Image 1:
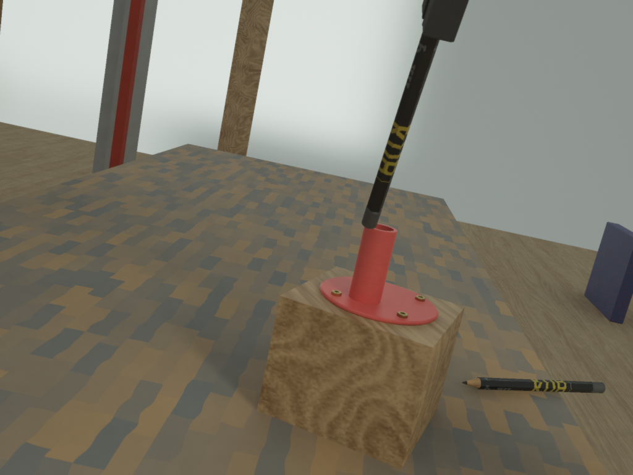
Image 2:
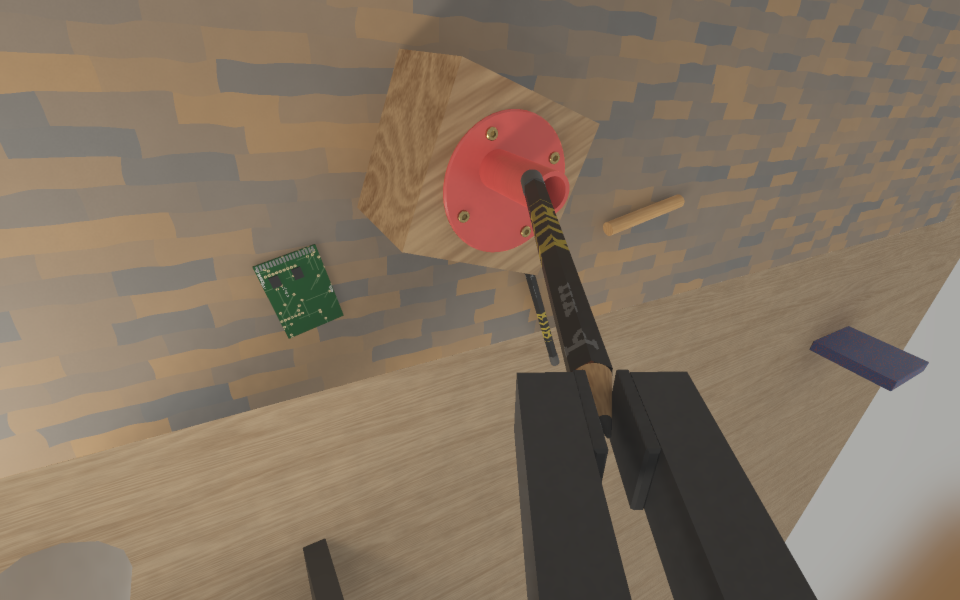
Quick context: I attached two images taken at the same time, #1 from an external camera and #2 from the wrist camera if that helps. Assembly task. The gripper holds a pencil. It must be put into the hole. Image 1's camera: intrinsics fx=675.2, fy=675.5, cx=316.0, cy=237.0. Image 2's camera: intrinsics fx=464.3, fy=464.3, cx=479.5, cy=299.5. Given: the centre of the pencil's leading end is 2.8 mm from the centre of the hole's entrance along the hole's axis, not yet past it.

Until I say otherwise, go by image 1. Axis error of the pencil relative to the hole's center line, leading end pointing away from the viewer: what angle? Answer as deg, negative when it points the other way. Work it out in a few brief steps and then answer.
If it were straight, the pencil would be seen about 79° from end-on
It's seen about 49° from end-on
Its tail end leans 79 - 49 = 30° toward the viewer, so its leading end points away from the viewer
Answer: 30

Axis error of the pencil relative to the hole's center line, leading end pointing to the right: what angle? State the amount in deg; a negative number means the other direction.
-4

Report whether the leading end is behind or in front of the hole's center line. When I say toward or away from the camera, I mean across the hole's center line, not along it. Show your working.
Image 1: leading end at [368, 224], hole at [381, 227]
Image 2: leading end at [531, 179], hole at [551, 194]
Let g be the gap along the axis, d the offset away from image 1's camera, and s the offset to the right in image 1
s ≈ -7.5 mm
In image 1 it looks -0.1 mm out along the axis: 0.98 g + 0.2 d = -0.1
In image 2 it looks -10.1 mm out along the axis: 0.67 g + 0.69 d + 0.26 s = -10.1
Solving: g = 2.9 mm, d = -14.6 mm
Answer: In front
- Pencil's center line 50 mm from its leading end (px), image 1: [390, 157]
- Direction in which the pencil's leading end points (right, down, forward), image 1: [-0.18, 0.70, 0.69]
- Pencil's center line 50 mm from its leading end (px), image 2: [545, 227]
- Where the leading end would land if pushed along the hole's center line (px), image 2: [527, 177]
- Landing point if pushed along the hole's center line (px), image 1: [367, 229]

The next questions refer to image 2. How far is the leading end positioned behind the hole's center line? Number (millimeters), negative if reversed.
-16.1
